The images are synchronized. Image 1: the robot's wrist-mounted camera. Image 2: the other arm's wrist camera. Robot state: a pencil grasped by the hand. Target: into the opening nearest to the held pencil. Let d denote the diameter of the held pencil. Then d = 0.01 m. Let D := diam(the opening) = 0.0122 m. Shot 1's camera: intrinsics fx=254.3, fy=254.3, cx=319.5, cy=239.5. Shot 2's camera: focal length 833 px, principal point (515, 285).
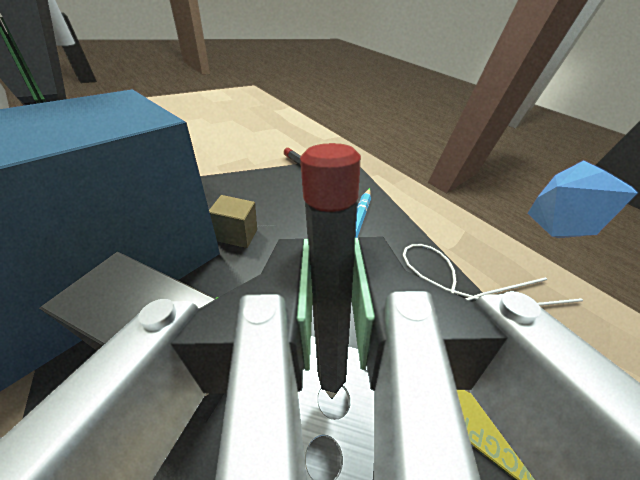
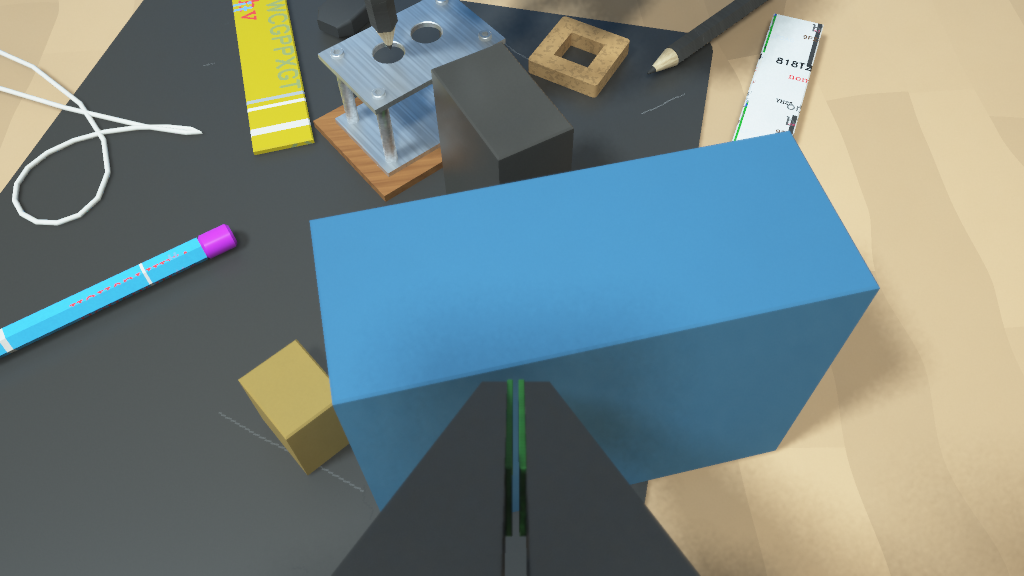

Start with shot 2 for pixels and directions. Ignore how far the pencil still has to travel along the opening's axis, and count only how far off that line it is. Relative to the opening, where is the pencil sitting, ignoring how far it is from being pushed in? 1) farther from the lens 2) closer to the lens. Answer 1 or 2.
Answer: 2

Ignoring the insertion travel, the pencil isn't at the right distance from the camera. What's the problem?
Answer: It's too close to the camera.

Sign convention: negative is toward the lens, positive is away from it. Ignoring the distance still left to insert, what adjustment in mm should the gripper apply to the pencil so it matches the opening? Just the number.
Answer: 1

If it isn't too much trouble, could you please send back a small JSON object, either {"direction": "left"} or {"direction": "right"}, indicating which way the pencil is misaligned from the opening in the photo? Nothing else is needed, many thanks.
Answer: {"direction": "right"}

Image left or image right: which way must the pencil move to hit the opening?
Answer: Image left

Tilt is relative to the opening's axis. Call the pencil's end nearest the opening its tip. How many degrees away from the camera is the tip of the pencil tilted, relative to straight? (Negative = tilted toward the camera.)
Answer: 13°

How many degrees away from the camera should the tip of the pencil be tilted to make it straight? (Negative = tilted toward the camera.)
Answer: -13°

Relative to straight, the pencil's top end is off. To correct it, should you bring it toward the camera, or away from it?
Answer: away

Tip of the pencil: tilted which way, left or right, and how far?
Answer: 2° to the right

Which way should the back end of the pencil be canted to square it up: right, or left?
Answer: It should be canted right.

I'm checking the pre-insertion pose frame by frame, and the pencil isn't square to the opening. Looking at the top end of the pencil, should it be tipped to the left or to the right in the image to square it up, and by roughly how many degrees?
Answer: To the right, about 2°
